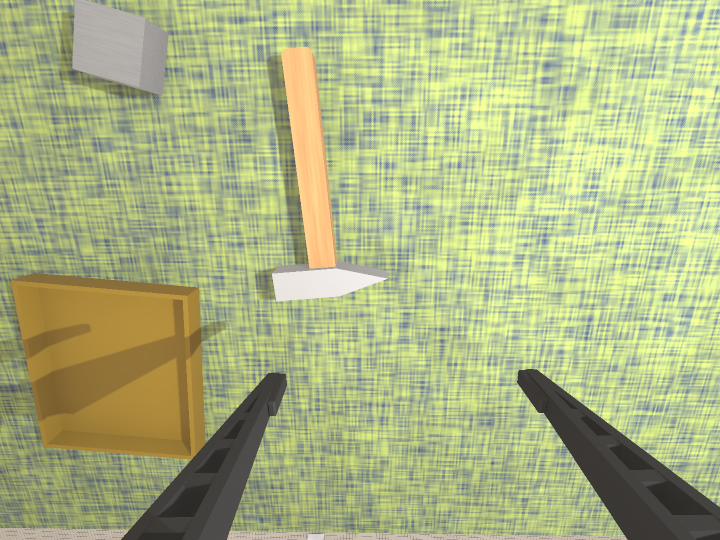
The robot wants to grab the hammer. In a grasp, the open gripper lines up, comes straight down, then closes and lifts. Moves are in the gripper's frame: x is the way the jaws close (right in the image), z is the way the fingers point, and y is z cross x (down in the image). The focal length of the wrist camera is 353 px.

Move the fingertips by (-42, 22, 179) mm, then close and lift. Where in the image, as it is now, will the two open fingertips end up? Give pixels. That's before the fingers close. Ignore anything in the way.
(284, 279) and (373, 277)

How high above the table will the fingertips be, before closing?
9 mm

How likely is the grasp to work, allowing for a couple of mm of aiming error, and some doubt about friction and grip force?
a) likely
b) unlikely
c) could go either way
b

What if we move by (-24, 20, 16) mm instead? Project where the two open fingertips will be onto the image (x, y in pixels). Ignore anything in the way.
(237, 400) and (430, 398)
